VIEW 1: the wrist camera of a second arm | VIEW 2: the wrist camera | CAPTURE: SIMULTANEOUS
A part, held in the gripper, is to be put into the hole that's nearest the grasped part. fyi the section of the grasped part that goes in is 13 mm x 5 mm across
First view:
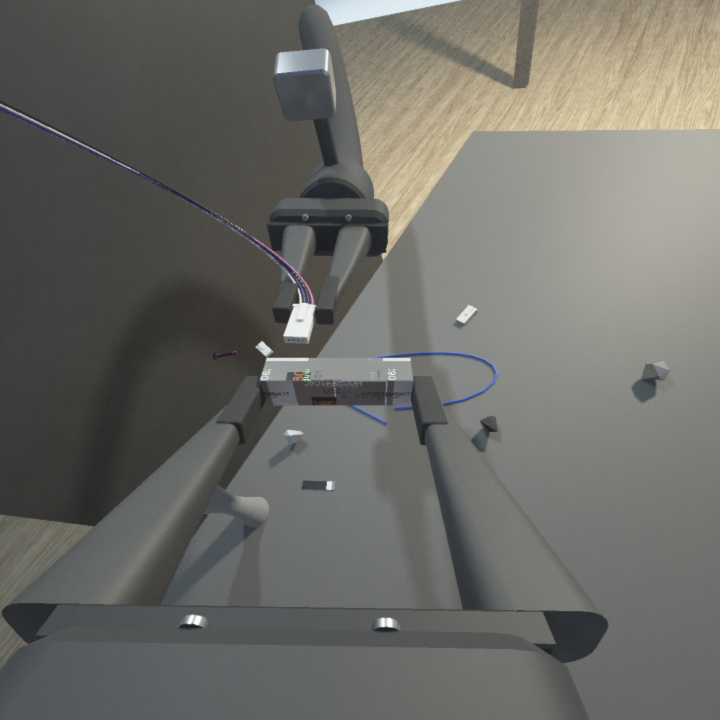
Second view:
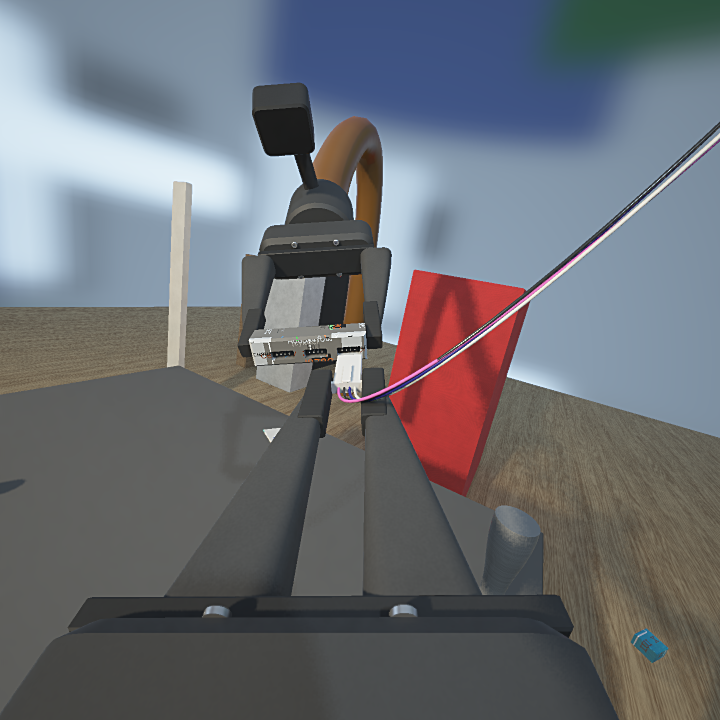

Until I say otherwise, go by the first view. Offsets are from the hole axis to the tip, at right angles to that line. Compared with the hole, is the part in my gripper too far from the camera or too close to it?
It's too close to the camera.
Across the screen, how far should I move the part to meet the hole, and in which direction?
2.5 mm to the right
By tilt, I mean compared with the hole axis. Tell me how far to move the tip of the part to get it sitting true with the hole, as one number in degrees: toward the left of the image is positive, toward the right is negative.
-3°
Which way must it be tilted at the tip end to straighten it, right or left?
right
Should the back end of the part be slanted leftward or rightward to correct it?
It should be slanted leftward.
